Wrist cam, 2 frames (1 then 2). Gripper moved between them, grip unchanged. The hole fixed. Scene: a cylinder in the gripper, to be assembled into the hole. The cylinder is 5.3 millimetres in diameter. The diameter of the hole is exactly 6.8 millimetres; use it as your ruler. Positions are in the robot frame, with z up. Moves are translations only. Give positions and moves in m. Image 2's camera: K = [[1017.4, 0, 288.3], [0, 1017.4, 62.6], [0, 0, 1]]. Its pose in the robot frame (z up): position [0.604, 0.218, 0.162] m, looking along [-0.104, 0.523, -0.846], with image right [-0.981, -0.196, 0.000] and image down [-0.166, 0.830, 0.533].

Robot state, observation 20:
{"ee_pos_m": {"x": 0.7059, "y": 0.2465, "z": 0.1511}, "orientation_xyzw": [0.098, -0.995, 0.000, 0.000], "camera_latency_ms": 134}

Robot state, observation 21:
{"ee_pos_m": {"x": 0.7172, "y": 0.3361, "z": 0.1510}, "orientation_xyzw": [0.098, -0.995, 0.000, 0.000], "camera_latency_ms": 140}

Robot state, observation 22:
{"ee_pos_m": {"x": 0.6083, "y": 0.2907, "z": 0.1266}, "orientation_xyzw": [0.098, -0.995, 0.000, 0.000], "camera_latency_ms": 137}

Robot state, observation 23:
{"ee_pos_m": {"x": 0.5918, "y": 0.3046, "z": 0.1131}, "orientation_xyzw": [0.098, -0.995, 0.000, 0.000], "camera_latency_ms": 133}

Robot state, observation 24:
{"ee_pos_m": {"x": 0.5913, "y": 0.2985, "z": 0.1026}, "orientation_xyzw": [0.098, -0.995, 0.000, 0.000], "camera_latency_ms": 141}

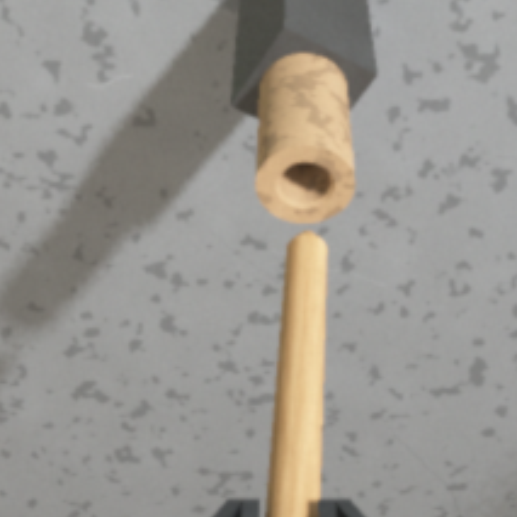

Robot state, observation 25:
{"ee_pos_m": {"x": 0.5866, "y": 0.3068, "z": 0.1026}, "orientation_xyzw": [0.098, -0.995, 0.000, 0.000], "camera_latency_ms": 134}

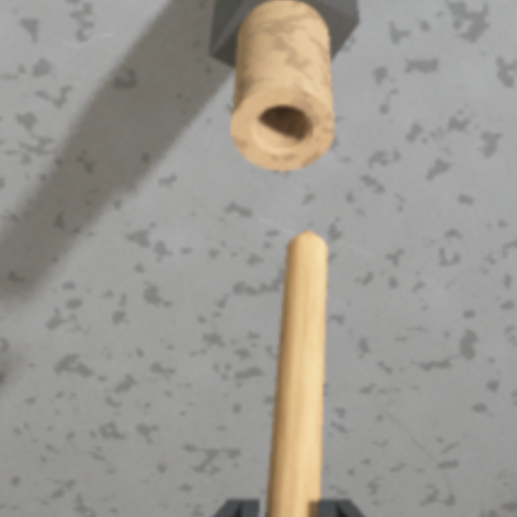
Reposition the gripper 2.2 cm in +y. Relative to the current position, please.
{"x": 0.0000, "y": 0.0220, "z": 0.0000}
